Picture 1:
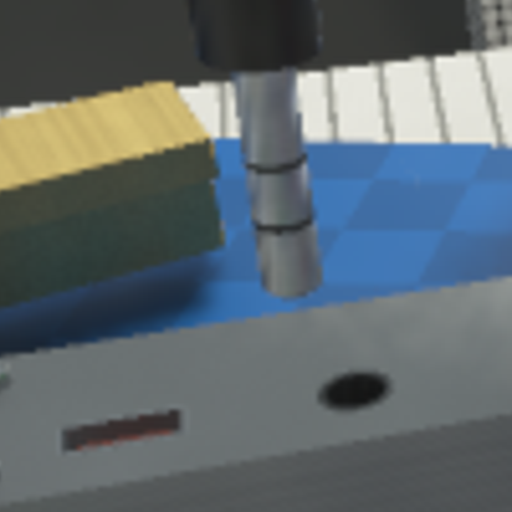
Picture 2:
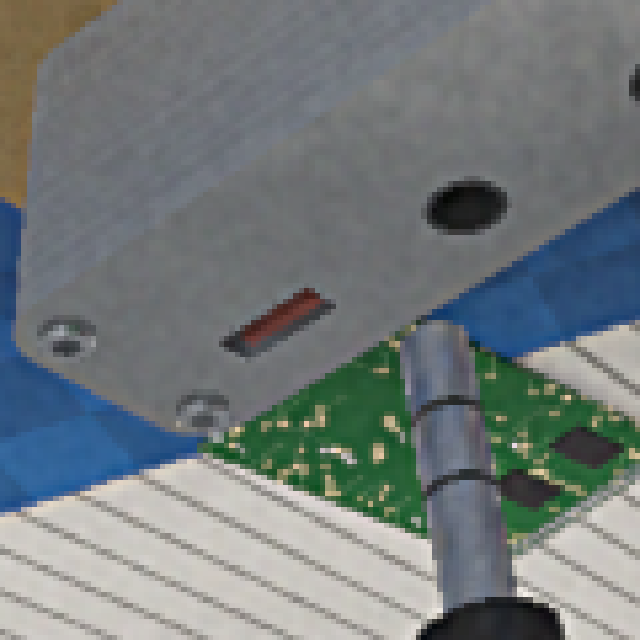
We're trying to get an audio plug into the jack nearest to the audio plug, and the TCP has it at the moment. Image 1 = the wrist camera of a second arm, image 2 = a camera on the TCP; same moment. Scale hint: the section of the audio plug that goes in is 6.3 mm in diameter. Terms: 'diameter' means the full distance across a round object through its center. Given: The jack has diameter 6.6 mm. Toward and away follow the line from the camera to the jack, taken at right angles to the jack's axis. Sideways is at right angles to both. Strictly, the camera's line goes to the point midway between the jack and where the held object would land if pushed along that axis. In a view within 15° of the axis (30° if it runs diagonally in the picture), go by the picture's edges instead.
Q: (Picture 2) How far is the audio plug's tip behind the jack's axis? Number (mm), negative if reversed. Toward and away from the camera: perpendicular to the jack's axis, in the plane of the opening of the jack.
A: 0.9
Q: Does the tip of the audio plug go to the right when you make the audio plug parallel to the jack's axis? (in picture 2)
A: yes
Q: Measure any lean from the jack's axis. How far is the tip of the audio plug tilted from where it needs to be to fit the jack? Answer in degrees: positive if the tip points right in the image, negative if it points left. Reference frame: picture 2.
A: -3°
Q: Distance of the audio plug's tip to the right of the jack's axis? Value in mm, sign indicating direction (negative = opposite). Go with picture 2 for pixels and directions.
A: -4.7
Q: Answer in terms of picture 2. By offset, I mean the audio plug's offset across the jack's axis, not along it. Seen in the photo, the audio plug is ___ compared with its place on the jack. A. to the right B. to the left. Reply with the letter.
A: B
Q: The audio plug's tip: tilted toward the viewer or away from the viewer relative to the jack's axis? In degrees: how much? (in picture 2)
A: away, 1°
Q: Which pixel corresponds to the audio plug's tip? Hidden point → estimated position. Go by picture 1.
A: (293, 288)
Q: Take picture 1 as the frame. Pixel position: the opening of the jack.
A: (355, 390)
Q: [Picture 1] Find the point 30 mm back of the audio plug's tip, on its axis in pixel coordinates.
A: (259, 47)
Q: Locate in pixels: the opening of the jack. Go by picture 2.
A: (466, 207)
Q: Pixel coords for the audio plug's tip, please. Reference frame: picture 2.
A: (432, 336)
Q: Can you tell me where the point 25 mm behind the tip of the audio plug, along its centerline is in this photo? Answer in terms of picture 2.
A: (476, 582)
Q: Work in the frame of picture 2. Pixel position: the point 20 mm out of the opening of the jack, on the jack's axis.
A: (491, 380)
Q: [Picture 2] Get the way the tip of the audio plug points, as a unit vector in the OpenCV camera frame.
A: [-0.20, -0.64, 0.75]
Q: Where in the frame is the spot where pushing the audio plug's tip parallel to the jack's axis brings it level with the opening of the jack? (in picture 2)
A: (418, 220)
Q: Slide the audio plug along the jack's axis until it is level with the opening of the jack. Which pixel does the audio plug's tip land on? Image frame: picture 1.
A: (314, 388)
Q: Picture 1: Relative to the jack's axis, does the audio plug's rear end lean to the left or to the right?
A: right
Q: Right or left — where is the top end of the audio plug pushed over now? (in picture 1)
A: It is pushed over to the right.
